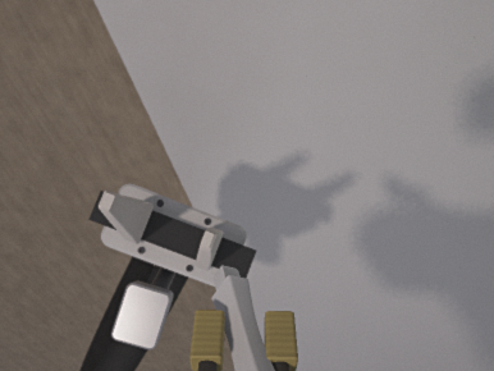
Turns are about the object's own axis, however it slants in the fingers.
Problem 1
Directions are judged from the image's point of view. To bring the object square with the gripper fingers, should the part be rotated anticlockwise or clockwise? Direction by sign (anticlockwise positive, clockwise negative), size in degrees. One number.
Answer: +30
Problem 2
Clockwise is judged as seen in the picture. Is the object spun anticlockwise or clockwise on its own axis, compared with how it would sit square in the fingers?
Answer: Clockwise
